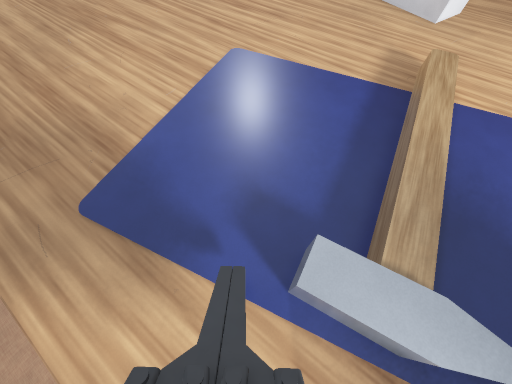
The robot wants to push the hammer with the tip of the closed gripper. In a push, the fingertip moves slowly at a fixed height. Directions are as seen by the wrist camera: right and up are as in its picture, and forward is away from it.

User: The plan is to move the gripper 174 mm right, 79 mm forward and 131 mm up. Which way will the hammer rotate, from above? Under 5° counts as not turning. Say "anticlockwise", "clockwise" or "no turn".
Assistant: clockwise

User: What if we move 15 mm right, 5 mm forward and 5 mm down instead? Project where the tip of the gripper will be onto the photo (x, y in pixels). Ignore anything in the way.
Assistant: (263, 280)

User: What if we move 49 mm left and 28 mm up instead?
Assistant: (132, 216)
